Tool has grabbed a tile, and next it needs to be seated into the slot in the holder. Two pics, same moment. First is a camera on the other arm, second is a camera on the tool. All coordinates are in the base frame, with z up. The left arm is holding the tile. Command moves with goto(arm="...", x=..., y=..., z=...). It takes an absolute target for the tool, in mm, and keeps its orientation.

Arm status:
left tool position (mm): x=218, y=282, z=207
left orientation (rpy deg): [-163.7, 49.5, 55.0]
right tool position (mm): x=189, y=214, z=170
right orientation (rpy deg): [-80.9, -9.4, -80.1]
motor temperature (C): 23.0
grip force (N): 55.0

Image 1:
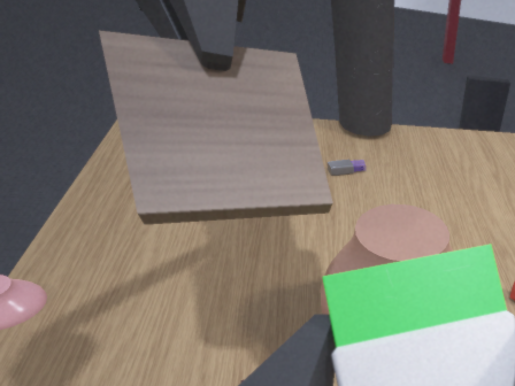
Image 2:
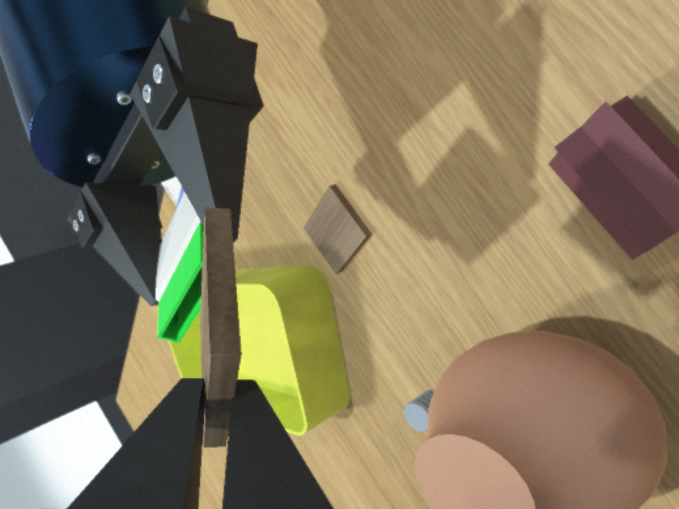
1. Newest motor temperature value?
23.0 C

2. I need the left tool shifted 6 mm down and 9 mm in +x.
goto(arm="left", x=227, y=282, z=201)
